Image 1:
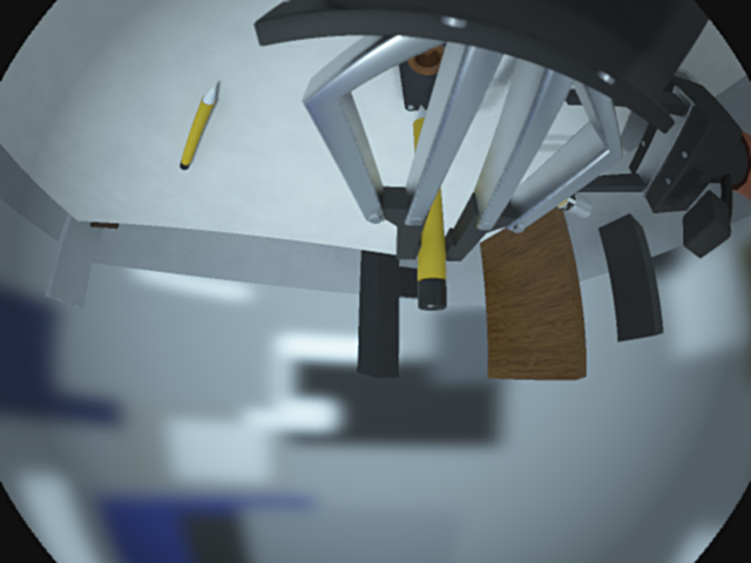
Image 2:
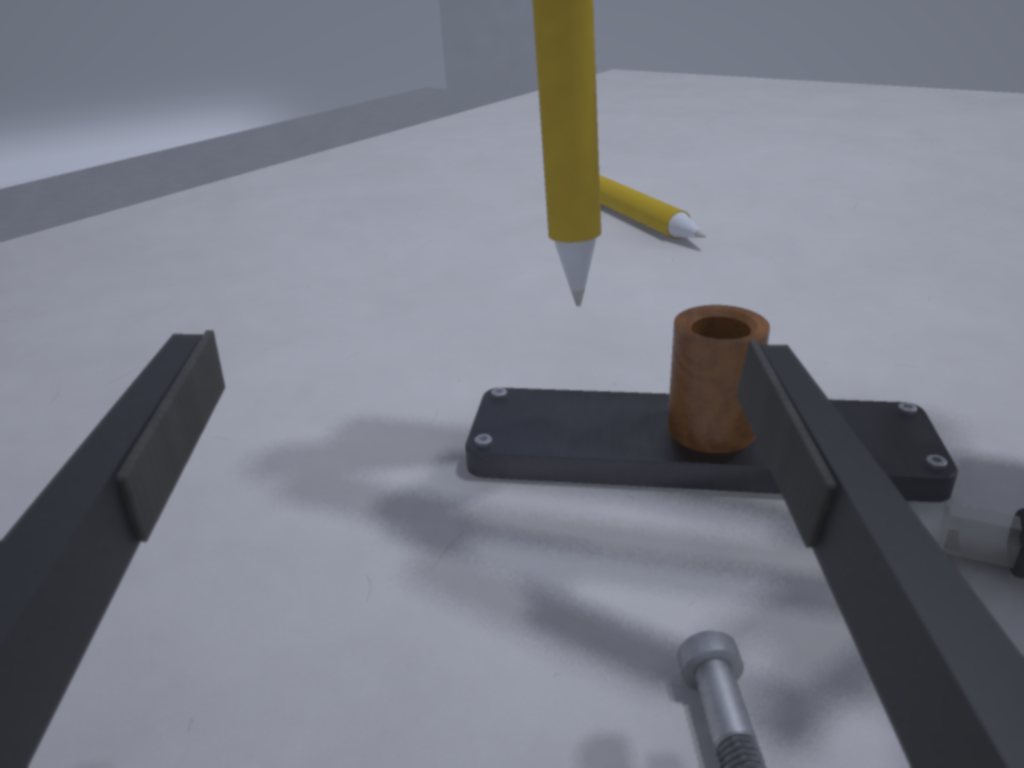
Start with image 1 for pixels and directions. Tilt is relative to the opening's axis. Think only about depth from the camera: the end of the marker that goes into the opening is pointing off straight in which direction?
Toward the camera
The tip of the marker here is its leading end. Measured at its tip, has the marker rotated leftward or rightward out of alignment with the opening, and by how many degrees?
Rightward, 2°
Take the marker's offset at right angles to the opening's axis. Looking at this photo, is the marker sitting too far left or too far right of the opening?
It's sitting too far left.
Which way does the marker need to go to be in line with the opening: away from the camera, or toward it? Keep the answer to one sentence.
It needs to go toward the camera.
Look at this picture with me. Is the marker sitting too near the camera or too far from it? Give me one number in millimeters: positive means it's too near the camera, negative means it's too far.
-38 mm
